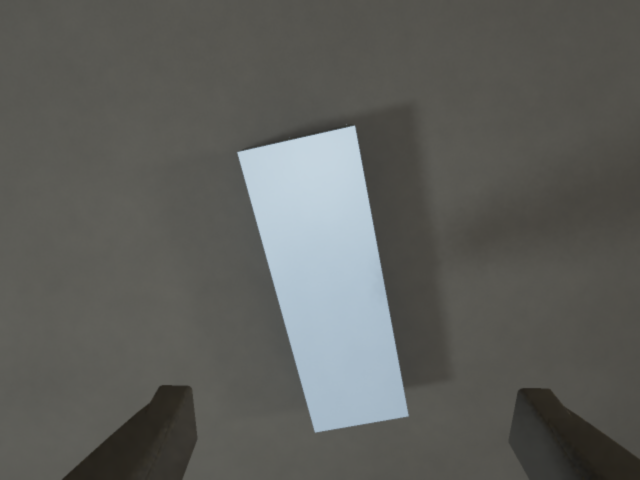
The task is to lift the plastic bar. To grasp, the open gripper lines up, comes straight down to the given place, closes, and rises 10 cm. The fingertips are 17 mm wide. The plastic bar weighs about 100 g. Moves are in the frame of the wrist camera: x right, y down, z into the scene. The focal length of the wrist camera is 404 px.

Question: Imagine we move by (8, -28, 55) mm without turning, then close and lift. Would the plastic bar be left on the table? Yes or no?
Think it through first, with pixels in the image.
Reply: Open fingertips: (254, 292) and (470, 294)
Their height above the table: 15 mm
Way in: clear.
The fingers overlap it by 4 mm from their tips.
Width at the pads: 46 mm
Once gripped, the pads press on it about 5° from head-on.
Weight: about 100 g
Center of mass: (331, 288), 1 mm horizontally from the middle of where it's gripped
The pads can hold that.
Answer: No
